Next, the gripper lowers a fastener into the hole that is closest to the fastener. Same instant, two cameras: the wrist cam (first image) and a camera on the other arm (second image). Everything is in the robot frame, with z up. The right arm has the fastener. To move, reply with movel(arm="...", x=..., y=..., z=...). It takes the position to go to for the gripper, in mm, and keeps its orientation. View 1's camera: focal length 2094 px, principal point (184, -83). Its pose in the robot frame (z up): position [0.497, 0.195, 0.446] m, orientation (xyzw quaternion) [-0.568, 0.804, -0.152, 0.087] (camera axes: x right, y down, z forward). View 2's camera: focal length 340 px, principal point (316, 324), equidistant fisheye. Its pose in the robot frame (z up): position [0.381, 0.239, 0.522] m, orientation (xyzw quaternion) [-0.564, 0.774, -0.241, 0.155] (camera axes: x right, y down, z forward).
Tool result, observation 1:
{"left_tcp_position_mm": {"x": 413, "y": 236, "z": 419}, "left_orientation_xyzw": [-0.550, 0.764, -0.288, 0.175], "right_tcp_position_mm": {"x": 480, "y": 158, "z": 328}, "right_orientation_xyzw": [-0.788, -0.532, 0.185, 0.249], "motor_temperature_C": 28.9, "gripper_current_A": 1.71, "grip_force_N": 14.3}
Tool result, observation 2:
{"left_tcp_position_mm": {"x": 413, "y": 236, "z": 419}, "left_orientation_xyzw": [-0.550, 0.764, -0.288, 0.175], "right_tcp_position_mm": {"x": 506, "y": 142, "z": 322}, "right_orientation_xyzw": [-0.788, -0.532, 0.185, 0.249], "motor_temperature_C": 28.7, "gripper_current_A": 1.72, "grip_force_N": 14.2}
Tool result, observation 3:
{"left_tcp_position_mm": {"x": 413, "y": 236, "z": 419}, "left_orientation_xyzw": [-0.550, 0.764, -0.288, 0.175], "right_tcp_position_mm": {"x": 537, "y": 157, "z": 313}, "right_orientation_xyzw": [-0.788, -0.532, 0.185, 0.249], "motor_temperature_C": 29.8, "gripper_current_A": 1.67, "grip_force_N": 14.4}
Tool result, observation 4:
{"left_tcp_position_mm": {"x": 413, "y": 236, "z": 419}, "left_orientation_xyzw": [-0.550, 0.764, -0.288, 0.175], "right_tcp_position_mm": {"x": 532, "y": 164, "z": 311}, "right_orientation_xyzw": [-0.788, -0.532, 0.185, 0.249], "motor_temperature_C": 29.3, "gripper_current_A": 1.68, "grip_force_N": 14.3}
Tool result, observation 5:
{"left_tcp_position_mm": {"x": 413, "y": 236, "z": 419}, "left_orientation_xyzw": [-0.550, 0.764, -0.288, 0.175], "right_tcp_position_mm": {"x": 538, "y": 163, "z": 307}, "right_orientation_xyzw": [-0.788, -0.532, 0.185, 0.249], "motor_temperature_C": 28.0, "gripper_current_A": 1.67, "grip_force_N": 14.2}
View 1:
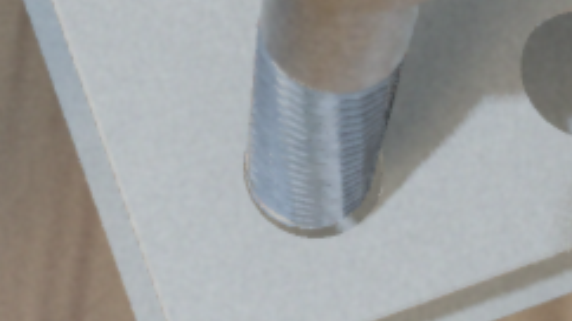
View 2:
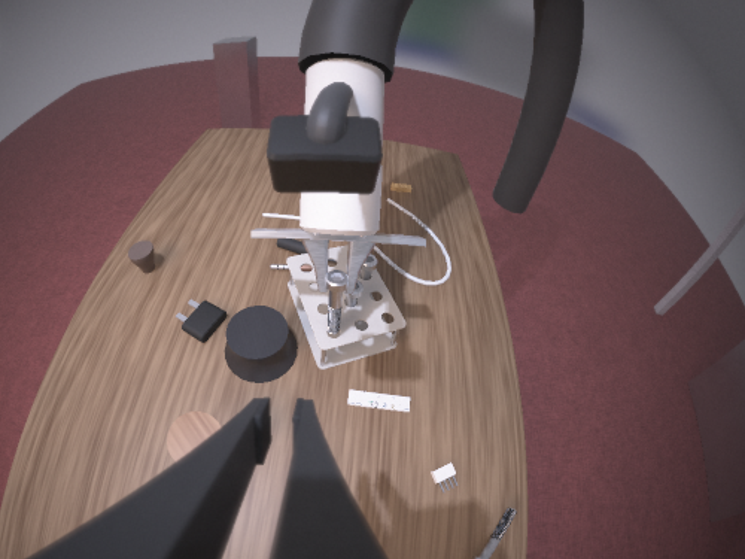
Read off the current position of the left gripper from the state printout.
{"x": 413, "y": 236, "z": 419}
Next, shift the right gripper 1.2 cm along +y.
movel(arm="right", x=538, y=175, z=307)
